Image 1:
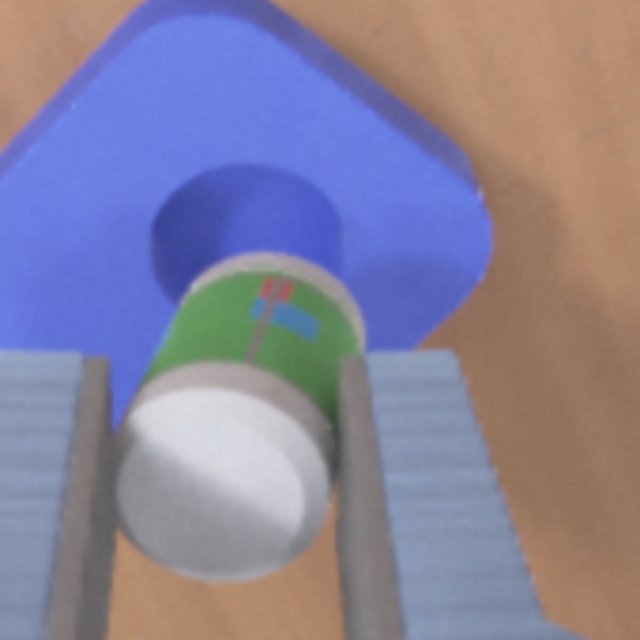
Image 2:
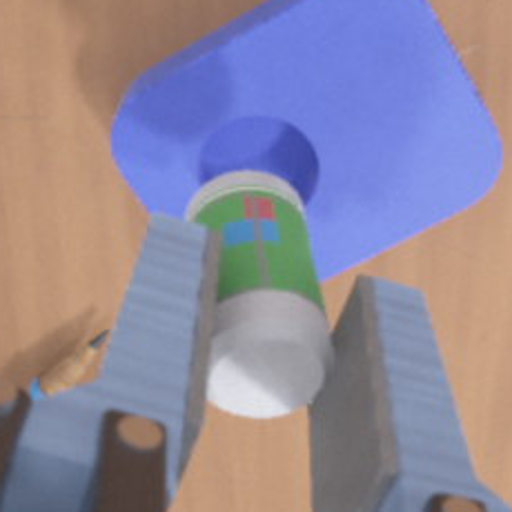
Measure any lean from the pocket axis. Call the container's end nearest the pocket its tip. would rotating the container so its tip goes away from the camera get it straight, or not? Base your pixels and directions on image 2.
yes

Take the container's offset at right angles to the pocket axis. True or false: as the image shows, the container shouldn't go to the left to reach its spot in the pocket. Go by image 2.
True

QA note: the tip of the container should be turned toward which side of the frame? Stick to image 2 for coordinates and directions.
Right

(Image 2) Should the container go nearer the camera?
No

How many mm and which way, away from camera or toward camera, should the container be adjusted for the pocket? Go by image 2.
1.2 mm away from the camera.

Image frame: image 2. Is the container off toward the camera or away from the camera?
toward the camera
